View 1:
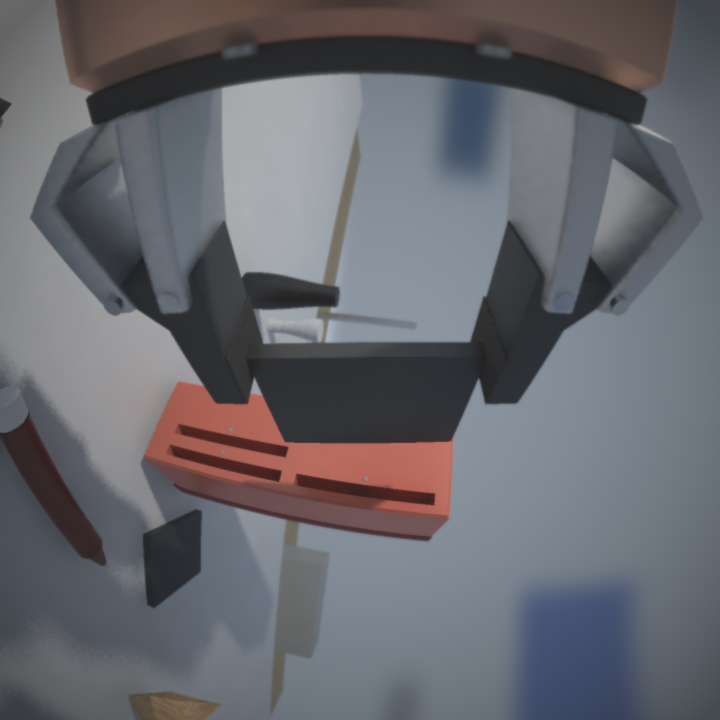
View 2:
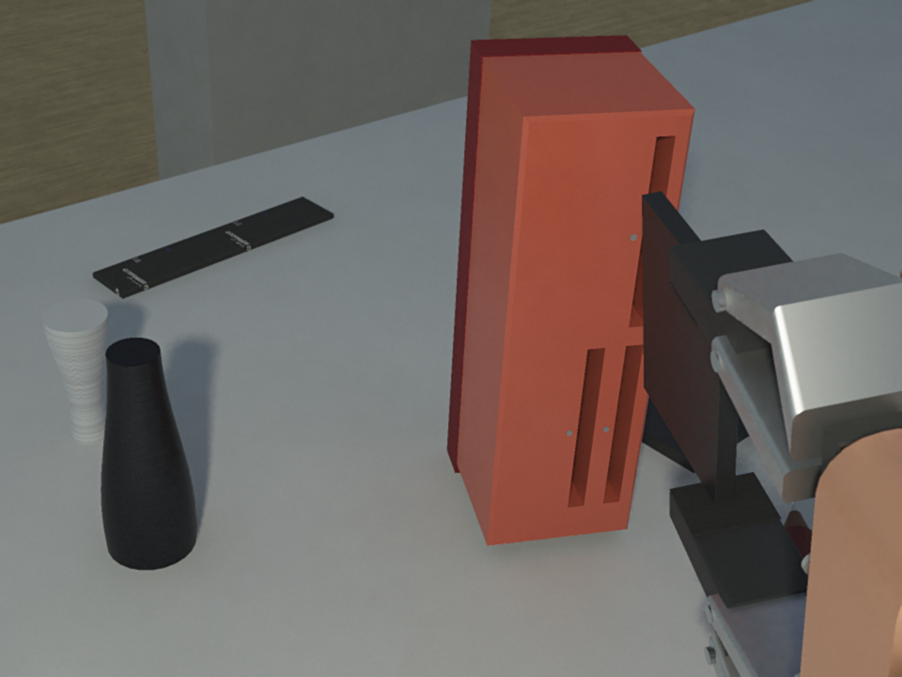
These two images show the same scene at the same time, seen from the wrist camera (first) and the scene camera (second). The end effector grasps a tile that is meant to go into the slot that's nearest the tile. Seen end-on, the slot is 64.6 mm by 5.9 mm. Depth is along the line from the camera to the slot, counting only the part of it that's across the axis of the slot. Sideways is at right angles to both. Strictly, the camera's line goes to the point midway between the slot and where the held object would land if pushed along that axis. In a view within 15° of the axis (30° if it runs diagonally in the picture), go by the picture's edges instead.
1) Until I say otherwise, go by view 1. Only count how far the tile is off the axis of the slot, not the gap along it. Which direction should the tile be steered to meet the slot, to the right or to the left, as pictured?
It should be steered to the left.

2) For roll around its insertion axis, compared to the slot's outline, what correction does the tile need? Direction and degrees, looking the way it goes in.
Clockwise 9°

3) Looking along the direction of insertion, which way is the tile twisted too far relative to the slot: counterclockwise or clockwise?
counterclockwise

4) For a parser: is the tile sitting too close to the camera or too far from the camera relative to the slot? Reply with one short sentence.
It is too far from the camera.
